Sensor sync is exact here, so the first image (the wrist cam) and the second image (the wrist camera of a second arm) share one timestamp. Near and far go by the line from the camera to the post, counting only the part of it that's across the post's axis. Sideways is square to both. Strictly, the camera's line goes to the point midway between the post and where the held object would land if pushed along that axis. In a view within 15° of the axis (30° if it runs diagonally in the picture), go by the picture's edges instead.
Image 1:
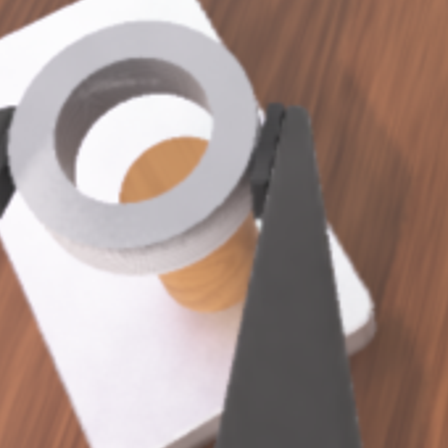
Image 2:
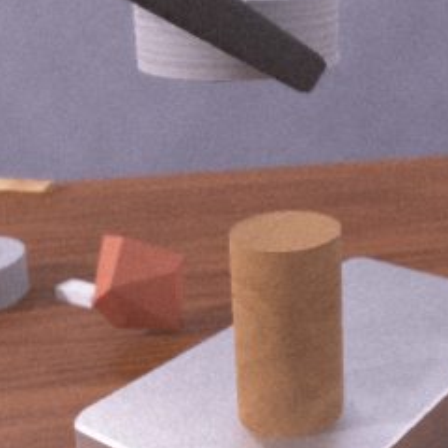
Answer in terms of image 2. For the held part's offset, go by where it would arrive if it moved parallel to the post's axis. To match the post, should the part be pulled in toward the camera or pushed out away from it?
Pushed out
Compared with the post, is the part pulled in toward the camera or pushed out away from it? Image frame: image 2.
Pulled in
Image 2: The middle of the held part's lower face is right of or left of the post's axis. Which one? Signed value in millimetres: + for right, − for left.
-6.7
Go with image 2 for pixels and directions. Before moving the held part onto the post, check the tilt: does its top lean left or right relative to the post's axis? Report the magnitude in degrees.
0°
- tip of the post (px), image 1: (179, 192)
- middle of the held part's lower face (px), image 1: (150, 162)
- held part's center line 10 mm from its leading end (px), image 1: (136, 134)
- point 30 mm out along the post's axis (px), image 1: (145, 120)
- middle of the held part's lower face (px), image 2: (240, 63)
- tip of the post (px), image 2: (285, 230)
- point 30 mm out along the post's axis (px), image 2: (280, 71)
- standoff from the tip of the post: 32.5 mm
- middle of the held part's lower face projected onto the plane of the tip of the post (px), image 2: (248, 241)
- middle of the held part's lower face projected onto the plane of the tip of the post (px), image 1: (188, 236)
